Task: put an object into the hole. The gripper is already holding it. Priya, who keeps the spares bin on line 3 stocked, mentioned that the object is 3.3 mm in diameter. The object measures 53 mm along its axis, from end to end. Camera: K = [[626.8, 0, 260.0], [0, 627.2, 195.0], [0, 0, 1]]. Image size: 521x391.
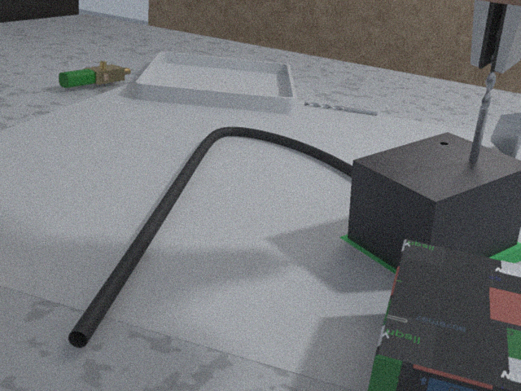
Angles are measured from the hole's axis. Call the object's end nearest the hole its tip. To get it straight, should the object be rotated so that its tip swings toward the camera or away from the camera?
Toward the camera

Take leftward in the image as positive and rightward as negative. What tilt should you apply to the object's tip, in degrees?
-2°

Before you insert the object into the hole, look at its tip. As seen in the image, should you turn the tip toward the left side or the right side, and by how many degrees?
The right side, 2 degrees

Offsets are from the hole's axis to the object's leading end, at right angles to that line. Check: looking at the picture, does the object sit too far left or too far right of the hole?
Too far right

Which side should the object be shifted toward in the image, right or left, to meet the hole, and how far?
Left, 12.1 mm

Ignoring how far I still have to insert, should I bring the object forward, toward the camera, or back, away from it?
I should bring it back.

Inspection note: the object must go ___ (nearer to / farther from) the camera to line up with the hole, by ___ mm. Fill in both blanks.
Farther from, 16.1 mm
